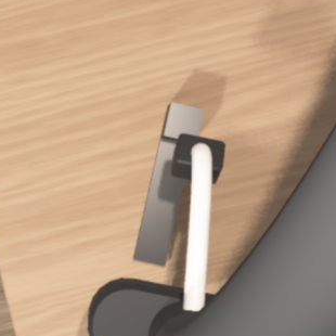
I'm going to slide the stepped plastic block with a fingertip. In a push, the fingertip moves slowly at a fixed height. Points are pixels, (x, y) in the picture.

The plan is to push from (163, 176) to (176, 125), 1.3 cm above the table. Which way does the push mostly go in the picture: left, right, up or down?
up

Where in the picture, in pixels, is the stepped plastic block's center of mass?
(171, 163)

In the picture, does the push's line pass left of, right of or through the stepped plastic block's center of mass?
Through it

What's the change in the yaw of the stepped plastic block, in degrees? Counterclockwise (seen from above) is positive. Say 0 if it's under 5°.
0
